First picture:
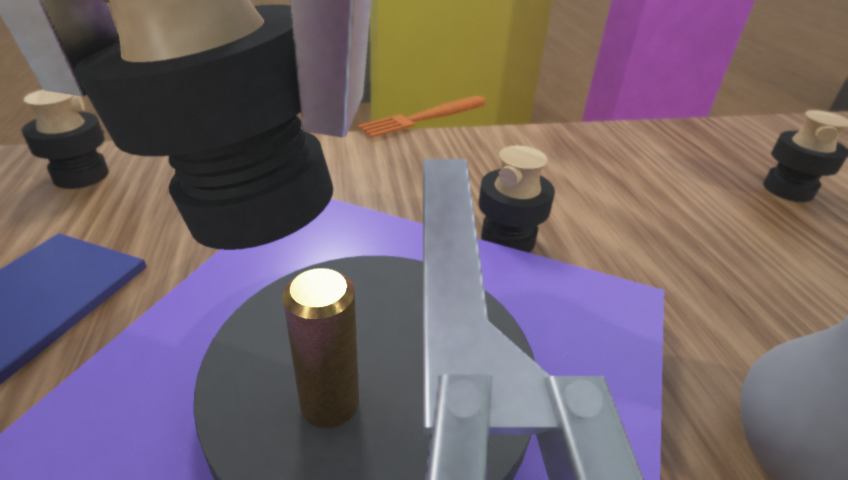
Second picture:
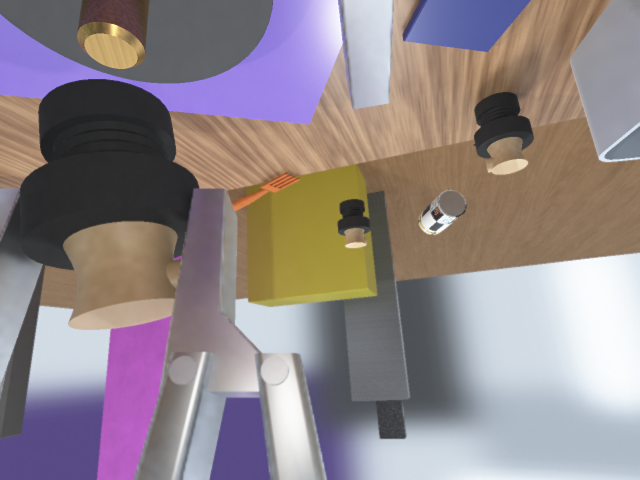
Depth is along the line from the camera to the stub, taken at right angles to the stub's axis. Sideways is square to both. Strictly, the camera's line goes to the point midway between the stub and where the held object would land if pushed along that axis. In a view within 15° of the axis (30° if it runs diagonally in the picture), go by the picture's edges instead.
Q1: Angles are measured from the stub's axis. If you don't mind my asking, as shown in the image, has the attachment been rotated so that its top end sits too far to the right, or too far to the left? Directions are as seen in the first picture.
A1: Its top end sits 11° too far to the left.

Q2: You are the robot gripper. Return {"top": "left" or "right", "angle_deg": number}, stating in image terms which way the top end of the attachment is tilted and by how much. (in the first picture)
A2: {"top": "left", "angle_deg": 11}

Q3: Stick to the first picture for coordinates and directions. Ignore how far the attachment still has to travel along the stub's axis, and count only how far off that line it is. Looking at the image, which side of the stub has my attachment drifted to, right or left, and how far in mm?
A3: Left, 9.5 mm

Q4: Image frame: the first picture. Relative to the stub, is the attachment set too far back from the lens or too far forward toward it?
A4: Too far forward toward the lens, 5.5 mm.
